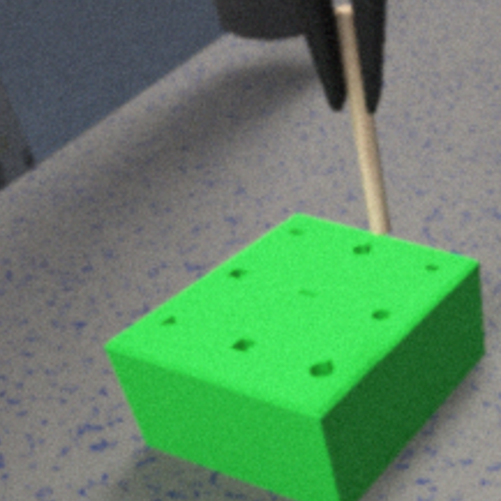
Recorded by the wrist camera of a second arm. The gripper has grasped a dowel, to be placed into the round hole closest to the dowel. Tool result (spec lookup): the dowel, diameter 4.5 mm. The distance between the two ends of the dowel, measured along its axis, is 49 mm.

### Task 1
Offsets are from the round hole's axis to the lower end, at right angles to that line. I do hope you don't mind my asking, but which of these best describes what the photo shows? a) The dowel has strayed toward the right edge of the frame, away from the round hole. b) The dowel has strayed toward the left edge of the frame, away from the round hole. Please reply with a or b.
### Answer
a
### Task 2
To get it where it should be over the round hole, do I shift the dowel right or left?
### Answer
left
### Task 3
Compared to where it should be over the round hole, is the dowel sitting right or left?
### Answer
right
